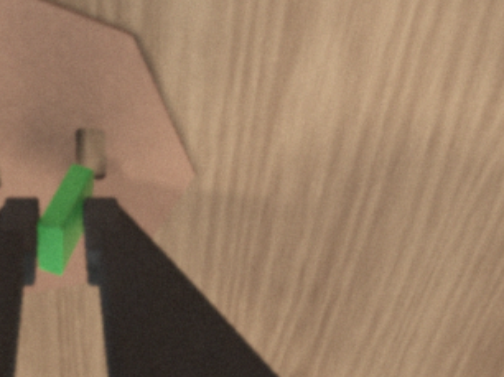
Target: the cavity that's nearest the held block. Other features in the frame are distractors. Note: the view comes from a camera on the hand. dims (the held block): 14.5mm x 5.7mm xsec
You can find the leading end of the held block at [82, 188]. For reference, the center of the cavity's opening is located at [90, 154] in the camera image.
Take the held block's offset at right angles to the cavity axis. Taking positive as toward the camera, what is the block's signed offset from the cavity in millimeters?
-3.5 mm
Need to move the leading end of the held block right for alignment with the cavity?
Yes
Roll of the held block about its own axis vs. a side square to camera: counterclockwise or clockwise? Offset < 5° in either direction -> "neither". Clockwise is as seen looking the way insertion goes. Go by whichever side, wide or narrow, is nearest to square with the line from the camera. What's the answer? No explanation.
Counterclockwise
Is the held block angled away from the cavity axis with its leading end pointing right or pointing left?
Right
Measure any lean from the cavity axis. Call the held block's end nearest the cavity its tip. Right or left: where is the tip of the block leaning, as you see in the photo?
right
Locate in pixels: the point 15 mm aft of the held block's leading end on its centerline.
[58, 233]
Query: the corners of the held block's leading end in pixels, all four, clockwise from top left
[71, 162], [94, 168], [92, 213], [71, 207]
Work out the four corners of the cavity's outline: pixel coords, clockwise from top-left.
[74, 127], [105, 129], [106, 180], [77, 178]
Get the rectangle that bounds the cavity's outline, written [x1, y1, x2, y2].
[74, 127, 106, 180]
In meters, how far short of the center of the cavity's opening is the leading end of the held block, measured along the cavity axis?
0.0084 m
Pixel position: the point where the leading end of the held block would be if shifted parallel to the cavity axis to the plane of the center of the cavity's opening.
[85, 164]
